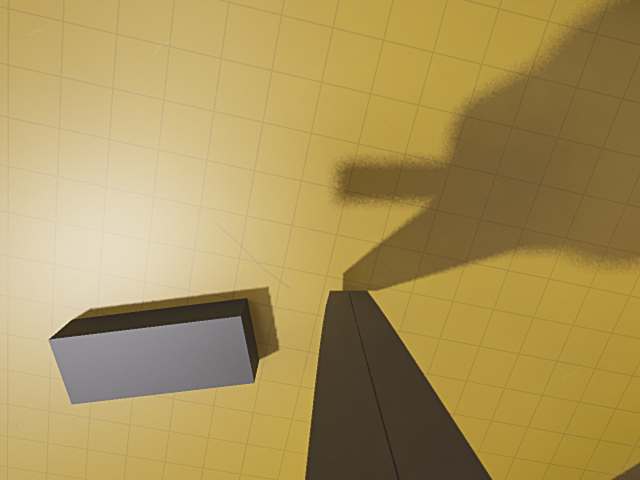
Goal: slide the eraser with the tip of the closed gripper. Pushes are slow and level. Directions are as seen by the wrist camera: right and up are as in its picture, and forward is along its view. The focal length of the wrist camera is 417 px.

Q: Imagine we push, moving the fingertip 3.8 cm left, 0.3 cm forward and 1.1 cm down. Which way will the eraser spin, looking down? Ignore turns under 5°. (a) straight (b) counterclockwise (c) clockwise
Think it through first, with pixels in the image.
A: The push goes from (347, 297) to (221, 332).
In the image, it goes mostly left.
The center of mass is at (160, 350).
The push's line passes through the center of mass.
Pushing left, through the center of mass, slides it with almost no turn.
Answer: a
